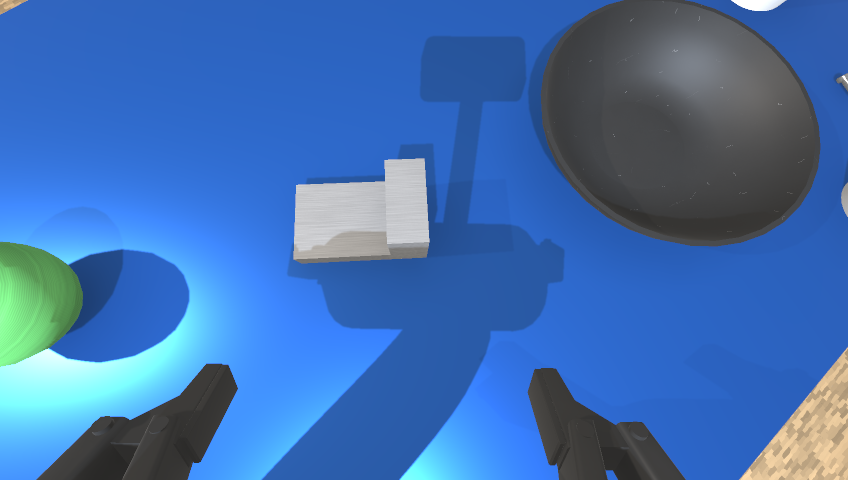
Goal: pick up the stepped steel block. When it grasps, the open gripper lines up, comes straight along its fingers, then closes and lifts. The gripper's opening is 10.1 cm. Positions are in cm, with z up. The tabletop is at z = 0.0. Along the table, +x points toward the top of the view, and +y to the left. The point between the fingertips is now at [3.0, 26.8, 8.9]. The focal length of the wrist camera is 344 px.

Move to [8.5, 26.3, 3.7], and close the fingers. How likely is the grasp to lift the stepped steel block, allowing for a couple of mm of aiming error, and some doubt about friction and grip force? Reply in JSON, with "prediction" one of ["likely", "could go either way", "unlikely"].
{"prediction": "could go either way"}

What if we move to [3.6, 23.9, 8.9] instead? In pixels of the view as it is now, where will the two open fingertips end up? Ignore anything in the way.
[323, 358] and [613, 362]

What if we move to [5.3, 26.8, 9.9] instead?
[228, 308] and [534, 313]

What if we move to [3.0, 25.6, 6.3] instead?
[296, 366] and [538, 369]

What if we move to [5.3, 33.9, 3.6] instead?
[151, 311] and [353, 314]
